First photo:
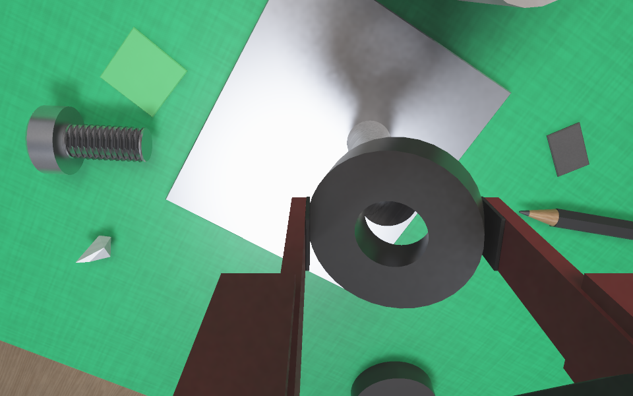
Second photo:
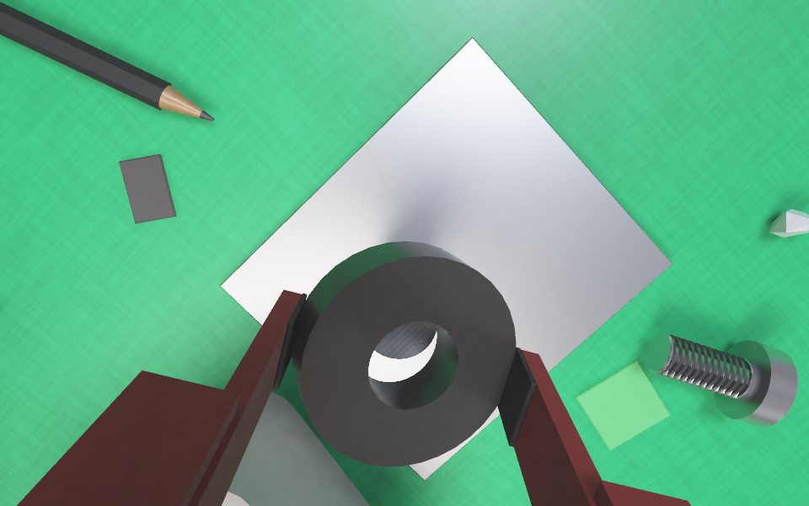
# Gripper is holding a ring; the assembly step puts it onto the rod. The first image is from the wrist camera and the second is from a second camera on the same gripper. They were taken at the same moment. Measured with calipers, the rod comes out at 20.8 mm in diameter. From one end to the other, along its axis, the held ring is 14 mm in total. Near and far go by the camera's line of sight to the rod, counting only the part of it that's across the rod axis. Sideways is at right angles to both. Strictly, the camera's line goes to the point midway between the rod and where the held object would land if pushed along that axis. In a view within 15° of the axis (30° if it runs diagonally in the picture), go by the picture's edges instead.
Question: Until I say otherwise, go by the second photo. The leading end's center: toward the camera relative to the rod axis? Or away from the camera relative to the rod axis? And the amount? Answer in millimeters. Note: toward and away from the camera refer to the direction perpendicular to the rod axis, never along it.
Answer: Away, 0.7 mm
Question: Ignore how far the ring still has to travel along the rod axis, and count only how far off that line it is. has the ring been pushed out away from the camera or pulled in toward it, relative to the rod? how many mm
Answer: pushed out away from the camera, 0.7 mm
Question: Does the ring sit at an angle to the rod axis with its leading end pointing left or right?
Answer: Left
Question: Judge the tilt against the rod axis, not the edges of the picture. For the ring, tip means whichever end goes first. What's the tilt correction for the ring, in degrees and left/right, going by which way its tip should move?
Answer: 18° right
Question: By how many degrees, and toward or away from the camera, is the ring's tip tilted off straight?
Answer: 5 degrees, toward the camera.
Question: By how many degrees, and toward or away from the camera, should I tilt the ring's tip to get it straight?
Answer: 5 degrees, away from the camera.
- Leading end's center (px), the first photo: x=397, y=215
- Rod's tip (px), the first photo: x=389, y=199
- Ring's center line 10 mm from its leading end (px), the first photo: x=392, y=229
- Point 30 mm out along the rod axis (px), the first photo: x=405, y=243
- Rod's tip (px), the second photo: x=399, y=322
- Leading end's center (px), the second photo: x=396, y=342
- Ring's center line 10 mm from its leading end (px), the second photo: x=409, y=359
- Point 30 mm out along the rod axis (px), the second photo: x=400, y=363
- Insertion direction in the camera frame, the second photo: [-0.01, -0.19, 0.98]
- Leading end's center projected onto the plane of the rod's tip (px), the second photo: x=396, y=325
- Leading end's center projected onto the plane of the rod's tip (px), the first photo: x=391, y=197
